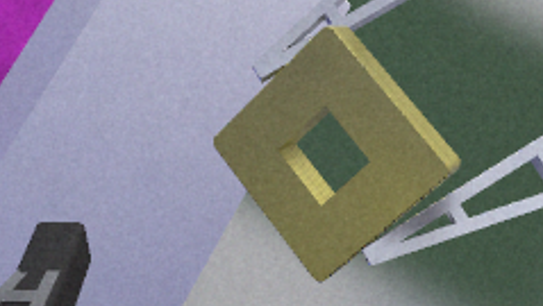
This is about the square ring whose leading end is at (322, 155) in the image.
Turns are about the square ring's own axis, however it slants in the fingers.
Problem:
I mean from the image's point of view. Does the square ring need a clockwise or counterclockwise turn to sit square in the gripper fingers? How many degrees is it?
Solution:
Clockwise, 8 deg
